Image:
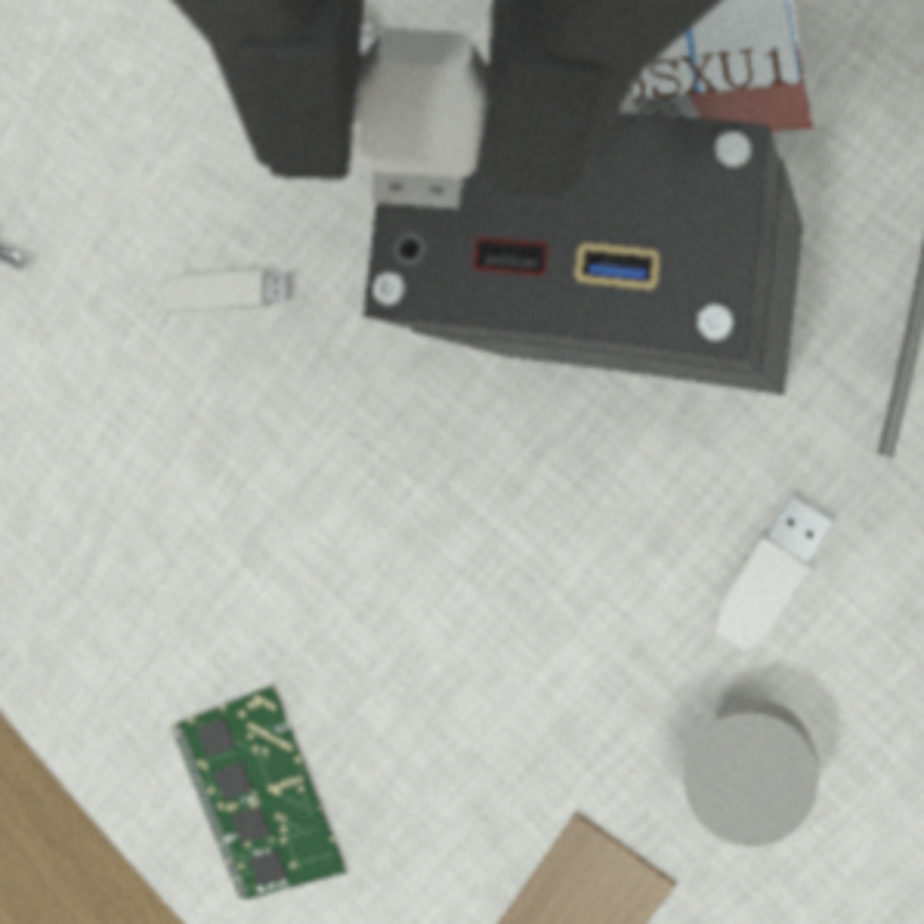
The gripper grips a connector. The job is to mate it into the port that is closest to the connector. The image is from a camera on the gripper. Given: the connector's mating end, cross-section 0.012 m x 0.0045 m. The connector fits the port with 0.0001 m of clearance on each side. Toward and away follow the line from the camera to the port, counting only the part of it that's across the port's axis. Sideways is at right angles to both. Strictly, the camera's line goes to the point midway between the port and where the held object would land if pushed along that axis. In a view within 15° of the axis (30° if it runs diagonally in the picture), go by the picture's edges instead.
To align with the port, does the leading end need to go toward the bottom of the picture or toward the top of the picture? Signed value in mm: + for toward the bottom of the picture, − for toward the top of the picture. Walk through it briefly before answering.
Leading end at (416, 191), port at (510, 256)
Gap along the axis ≈ 42.7 mm
Pushed straight in, it lands at (511, 244)
Its miss has a component of 10.9 px toward the top of the picture
Scale that way ≈ 5.62 px/mm
Offset = 10.9 / 5.62 = 1.9 mm
=> 1.9
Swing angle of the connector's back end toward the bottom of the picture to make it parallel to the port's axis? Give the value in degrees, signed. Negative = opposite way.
23
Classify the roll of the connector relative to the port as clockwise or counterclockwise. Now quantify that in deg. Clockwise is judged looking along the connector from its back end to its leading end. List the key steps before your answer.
Across its leading end, its midline runs from (373, 188) to (459, 194)
Matched to the port, that would run from (373, 184) to (458, 198)
So it's rolled about 6° counterclockwise
=> counterclockwise, 6°
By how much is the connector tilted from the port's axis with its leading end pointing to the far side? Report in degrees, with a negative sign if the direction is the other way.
15
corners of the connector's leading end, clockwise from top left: (374, 174), (459, 180), (458, 208), (371, 202)
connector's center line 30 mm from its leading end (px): (423, 82)
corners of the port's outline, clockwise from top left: (478, 240), (545, 245), (542, 272), (475, 266)
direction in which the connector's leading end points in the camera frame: [0.03, 0.04, 1.00]
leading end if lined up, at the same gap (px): (415, 206)
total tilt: 27°
